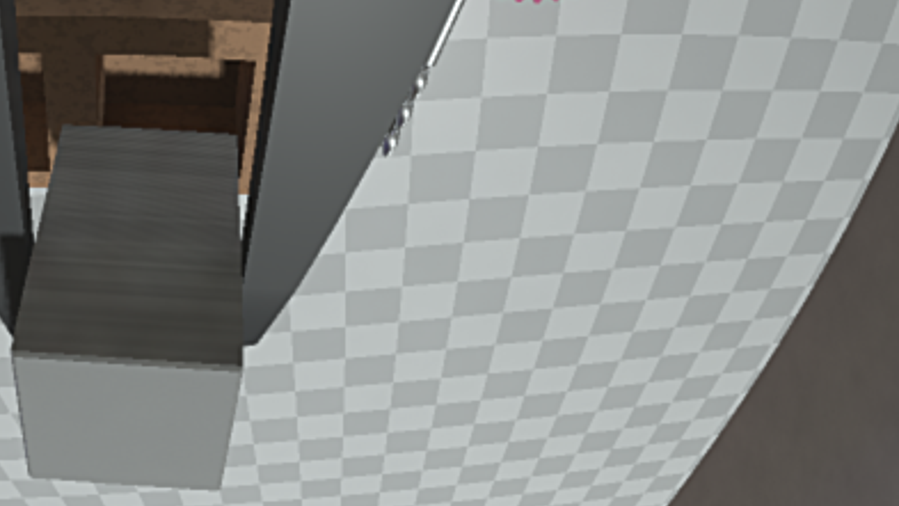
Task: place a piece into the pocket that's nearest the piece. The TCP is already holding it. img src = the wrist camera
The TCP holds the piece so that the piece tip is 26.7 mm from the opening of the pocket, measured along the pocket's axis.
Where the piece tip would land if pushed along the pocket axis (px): (149, 124)
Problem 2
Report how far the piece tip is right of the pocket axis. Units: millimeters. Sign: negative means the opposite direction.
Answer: -5.8
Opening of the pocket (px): (172, 119)
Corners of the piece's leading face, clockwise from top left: (66, 126), (233, 135), (218, 257), (71, 248)
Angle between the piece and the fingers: 86 deg
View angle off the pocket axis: 38 deg
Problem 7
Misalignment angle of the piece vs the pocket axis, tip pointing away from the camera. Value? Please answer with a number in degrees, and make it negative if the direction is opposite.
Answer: 5
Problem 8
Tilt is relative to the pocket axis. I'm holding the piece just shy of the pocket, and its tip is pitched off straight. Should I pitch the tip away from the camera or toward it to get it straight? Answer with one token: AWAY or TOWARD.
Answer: TOWARD
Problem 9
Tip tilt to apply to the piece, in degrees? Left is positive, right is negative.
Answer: +2°
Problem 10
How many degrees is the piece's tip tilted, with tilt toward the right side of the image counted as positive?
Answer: 2°
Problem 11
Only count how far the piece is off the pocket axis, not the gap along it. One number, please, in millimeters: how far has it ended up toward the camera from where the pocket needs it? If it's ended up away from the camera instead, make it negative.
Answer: -1.8 mm
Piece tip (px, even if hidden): (147, 195)
